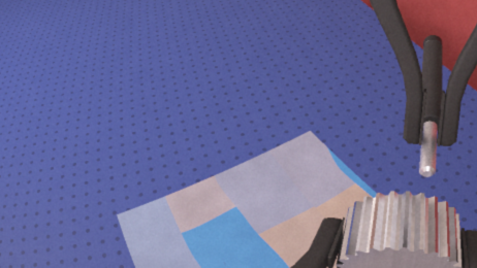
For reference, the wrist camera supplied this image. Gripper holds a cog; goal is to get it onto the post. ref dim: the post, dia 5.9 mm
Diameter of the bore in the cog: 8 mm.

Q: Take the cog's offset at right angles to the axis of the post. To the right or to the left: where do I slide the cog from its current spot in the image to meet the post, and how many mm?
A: To the right, 6.7 mm
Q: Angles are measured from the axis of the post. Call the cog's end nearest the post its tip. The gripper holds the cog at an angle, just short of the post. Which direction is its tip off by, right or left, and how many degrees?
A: Left, 2.8 degrees
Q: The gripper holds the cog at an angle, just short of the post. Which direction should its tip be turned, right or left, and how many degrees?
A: Right, 2.8 degrees
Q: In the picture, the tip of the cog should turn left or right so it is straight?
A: right
